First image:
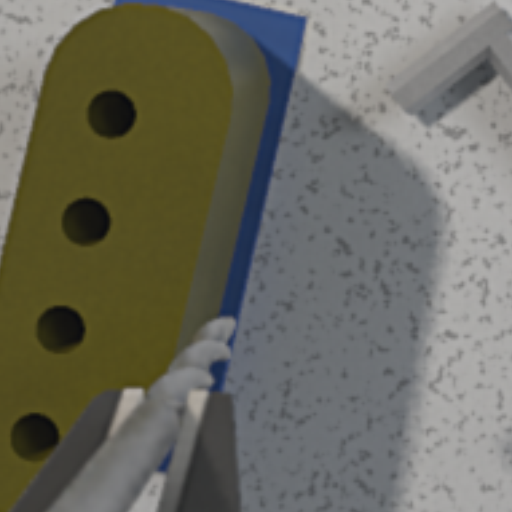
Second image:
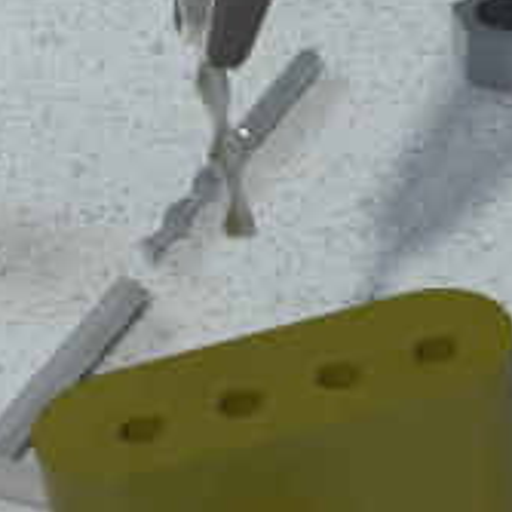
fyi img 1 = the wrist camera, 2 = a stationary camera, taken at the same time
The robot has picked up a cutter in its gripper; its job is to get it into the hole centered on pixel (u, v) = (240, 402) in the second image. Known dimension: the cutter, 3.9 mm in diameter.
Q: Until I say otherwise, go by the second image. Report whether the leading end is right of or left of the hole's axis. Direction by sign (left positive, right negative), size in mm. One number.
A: -3.5

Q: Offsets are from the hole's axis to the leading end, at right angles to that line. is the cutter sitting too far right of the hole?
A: yes

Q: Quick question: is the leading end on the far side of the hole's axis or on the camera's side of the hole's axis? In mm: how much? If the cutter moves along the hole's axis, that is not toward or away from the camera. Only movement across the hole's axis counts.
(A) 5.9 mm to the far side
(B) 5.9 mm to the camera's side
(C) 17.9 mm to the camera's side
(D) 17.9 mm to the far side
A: D

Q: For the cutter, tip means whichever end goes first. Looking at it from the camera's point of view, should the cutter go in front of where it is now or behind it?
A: front

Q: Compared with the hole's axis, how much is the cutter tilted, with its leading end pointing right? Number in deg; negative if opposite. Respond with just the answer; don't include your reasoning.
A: 0
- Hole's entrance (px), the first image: [86, 222]
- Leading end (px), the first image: [221, 334]
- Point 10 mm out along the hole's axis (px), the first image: [58, 236]
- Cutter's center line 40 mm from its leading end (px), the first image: [121, 469]
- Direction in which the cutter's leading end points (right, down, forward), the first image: [-0.04, -0.01, 1.00]
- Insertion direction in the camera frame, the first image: [-0.04, -0.01, 1.00]
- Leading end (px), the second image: [239, 233]
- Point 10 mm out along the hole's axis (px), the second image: [226, 331]
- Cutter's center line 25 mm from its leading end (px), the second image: [205, 49]
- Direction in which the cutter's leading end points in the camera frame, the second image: [0.11, 0.78, 0.62]
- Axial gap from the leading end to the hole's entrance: 10.2 mm
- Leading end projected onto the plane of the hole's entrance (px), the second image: [253, 305]
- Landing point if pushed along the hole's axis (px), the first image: [237, 312]
